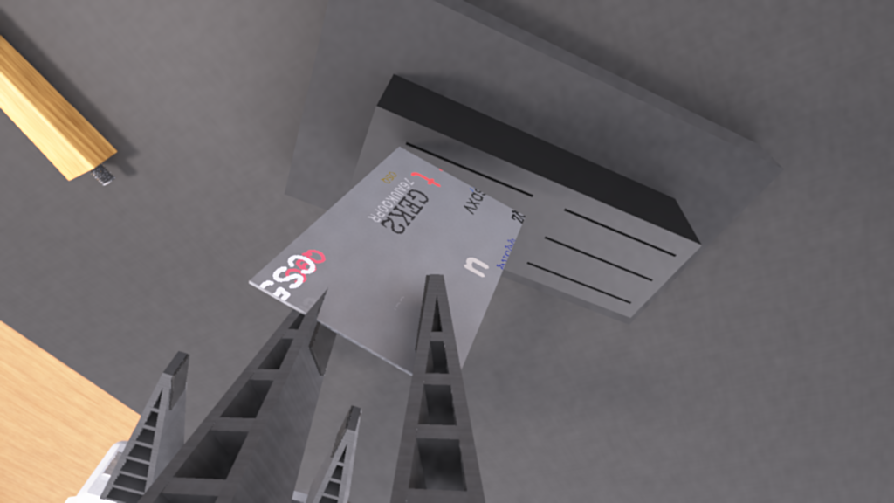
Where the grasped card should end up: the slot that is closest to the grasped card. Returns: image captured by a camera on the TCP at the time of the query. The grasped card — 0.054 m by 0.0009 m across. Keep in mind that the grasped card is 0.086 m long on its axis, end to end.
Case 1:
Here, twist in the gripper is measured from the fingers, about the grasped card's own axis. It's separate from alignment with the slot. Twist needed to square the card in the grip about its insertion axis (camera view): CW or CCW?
CCW

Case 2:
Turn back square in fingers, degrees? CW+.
-25°

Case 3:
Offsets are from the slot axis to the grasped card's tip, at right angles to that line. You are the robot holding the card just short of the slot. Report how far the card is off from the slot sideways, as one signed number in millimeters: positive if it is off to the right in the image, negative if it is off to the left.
-3.1 mm

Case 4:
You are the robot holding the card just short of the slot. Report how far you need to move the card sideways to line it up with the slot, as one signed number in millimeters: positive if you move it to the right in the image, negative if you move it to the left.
+3.1 mm

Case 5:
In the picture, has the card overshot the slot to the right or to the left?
It has overshot to the left.

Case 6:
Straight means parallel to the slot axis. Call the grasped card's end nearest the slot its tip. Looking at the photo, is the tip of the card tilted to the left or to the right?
To the right.

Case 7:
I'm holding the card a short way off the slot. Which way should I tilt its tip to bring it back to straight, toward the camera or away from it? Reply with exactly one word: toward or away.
toward

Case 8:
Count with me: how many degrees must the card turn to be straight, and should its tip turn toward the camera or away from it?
2 degrees, toward the camera.
